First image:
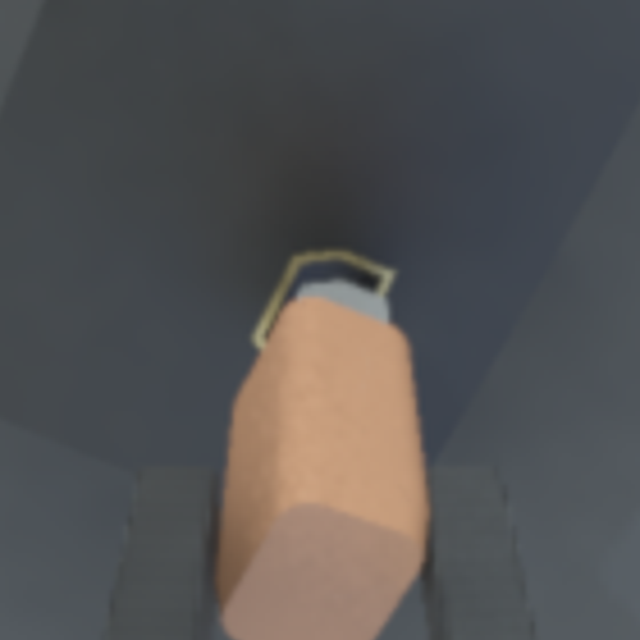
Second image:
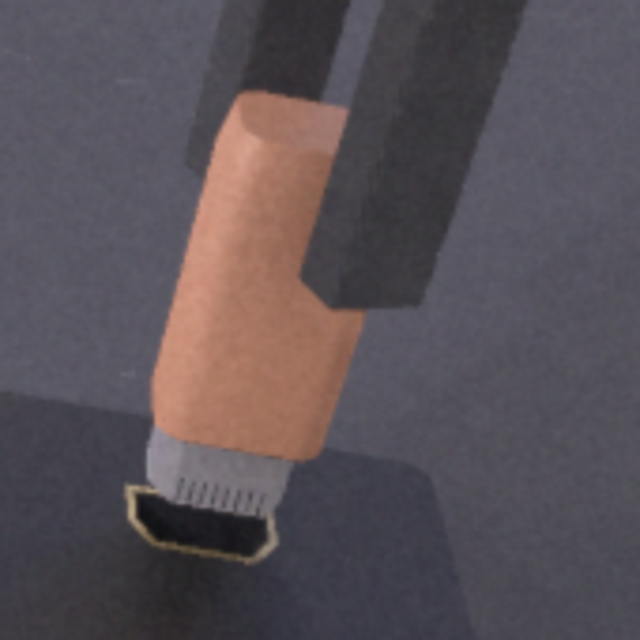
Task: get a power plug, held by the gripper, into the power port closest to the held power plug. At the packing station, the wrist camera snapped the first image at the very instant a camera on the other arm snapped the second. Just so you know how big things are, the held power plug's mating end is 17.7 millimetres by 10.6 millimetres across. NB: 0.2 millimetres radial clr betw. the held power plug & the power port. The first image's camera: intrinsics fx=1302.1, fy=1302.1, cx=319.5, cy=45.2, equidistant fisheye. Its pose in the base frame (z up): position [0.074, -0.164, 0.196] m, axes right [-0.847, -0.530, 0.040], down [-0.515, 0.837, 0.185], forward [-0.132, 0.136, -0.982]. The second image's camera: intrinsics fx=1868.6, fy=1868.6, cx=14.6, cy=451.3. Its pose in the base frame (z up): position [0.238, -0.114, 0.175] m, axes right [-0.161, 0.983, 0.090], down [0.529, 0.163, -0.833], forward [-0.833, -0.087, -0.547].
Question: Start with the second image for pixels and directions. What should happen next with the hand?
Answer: It's lined up and straight, so slide it straight in.
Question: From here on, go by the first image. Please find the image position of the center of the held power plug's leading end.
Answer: [320, 338]
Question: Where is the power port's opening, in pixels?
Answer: [318, 316]
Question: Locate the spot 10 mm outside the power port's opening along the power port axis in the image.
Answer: [318, 352]
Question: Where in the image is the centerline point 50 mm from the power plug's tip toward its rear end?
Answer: [320, 580]
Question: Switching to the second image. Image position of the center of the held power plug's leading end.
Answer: [213, 487]
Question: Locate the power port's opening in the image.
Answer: [202, 525]
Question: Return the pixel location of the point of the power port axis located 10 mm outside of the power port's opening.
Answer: [220, 463]
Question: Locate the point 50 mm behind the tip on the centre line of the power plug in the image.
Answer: [317, 140]
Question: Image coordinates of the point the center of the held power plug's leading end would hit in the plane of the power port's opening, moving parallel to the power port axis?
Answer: [202, 524]
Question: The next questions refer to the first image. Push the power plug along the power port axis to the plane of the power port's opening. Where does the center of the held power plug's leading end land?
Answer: [320, 317]
